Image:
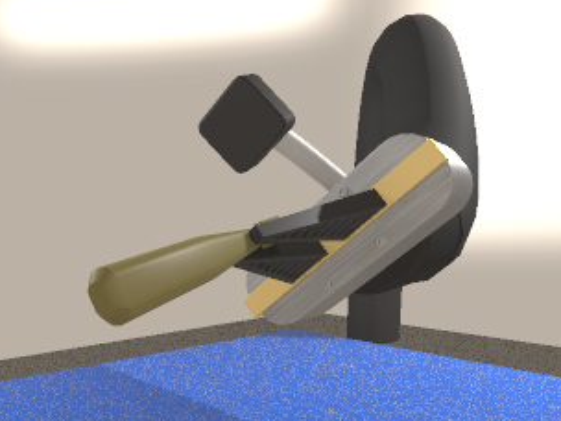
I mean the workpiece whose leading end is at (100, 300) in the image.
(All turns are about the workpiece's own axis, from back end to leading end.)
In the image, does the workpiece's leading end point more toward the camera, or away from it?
Toward
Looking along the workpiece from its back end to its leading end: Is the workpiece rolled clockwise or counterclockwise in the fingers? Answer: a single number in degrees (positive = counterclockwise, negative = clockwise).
19
